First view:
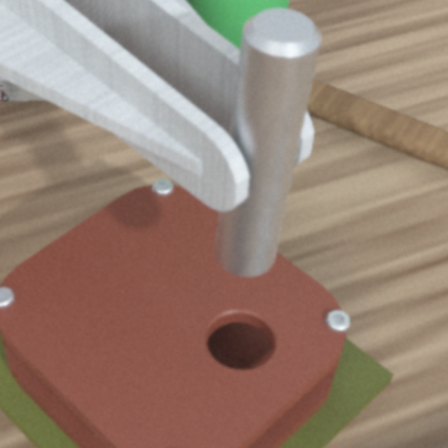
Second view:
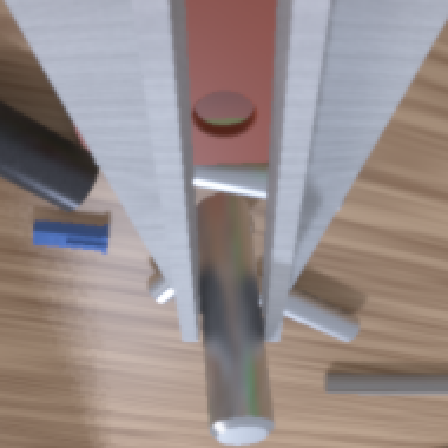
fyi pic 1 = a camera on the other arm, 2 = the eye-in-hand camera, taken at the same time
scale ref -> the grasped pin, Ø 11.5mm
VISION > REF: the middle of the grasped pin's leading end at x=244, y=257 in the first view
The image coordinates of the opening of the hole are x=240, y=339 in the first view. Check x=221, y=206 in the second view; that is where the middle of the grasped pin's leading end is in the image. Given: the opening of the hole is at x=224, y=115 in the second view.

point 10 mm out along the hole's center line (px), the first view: x=243, y=311
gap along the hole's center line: 28 mm
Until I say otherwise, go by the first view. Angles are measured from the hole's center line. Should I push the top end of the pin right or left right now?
Left
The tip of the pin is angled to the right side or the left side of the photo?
It is angled to the left side.
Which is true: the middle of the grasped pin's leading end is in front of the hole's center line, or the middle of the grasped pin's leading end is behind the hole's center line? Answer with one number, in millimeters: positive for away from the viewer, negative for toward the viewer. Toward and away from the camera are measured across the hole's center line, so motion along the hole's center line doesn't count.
0
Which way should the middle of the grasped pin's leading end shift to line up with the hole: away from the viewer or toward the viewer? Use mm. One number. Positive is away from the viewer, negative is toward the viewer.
0
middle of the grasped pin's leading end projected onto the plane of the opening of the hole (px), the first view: x=235, y=340
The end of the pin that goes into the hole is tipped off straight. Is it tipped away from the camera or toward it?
toward
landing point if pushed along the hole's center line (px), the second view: x=220, y=113
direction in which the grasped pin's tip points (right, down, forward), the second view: [-0.08, -0.86, 0.51]
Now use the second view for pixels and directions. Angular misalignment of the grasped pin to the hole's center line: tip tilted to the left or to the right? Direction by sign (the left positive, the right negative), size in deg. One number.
4
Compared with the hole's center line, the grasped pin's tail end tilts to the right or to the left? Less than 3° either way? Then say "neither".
right
